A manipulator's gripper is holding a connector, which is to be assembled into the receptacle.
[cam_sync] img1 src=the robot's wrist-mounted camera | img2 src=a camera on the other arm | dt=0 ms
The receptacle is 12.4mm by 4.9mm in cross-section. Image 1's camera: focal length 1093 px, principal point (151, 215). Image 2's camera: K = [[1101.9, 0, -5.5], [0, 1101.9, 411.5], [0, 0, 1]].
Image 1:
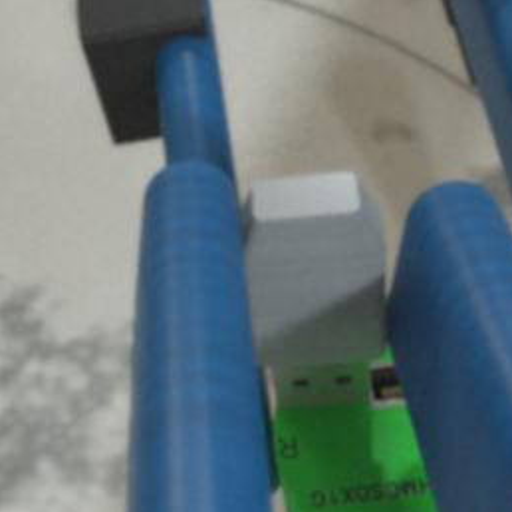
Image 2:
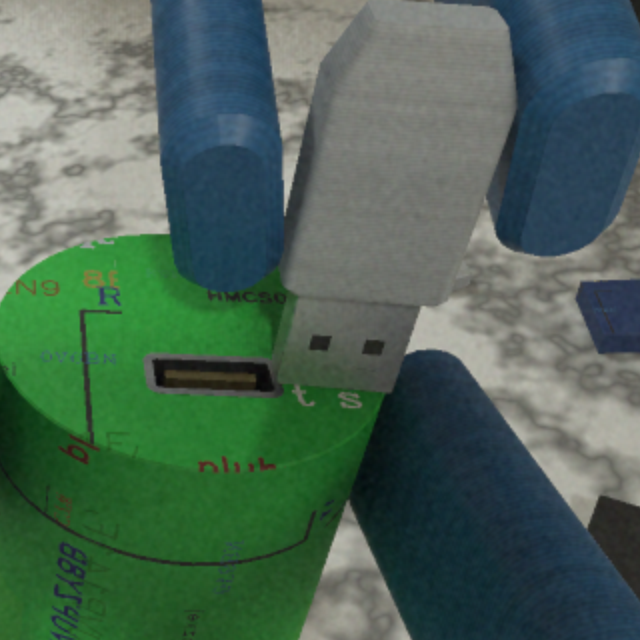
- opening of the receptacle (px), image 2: (212, 375)
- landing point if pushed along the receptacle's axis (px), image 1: (323, 392)
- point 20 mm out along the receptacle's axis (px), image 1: (420, 283)
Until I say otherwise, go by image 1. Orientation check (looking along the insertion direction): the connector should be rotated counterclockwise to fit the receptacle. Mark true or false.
True
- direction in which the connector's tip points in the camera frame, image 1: [0.17, 0.65, 0.75]
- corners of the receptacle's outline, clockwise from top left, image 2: (151, 358), (267, 363), (275, 392), (156, 387)
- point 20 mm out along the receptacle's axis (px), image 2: (248, 208)
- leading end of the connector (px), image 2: (330, 376)
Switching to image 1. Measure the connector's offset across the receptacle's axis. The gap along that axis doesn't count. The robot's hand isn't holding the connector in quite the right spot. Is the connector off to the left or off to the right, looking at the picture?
It's off to the left.
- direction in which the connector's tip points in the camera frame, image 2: [-0.04, 0.77, 0.64]
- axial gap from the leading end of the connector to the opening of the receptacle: 0.5 mm
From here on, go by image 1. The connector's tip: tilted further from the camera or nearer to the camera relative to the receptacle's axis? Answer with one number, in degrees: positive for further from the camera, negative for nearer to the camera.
1
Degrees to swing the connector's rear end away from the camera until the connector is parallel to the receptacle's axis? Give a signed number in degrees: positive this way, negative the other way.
1
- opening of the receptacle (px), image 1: (418, 378)
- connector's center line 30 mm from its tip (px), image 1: (309, 244)
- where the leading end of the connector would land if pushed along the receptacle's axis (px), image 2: (329, 379)
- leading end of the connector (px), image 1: (322, 390)
